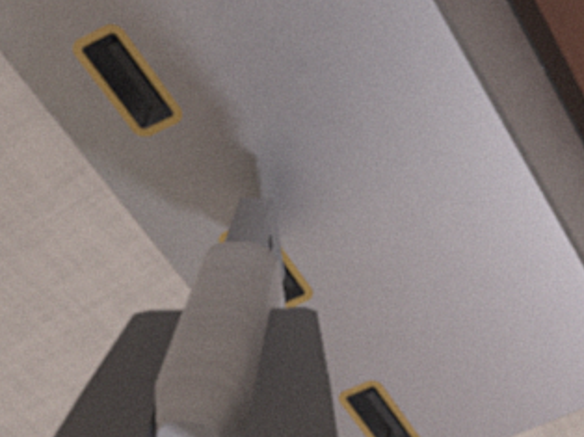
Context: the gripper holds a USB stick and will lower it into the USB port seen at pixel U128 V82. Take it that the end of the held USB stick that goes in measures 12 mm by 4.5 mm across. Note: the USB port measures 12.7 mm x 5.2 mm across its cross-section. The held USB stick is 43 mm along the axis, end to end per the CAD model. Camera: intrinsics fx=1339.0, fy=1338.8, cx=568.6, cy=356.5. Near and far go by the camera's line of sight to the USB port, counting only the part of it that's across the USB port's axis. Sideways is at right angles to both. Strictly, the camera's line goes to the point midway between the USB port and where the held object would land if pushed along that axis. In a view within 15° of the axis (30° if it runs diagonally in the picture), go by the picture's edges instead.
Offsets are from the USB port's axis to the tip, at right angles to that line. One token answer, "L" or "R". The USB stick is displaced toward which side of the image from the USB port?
R
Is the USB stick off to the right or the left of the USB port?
It's off to the right.
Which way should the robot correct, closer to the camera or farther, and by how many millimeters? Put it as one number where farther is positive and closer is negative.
-11.2 mm
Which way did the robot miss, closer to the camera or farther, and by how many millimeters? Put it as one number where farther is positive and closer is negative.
+11.2 mm
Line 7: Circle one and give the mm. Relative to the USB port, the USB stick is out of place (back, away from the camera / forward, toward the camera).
Back, away from the camera, 11.2 mm
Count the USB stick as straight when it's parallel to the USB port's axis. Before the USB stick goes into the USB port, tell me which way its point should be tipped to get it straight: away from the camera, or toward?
Away
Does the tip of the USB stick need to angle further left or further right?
Further left
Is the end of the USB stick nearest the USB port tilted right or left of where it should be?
right
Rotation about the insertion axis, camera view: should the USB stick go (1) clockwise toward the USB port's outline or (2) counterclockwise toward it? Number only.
2
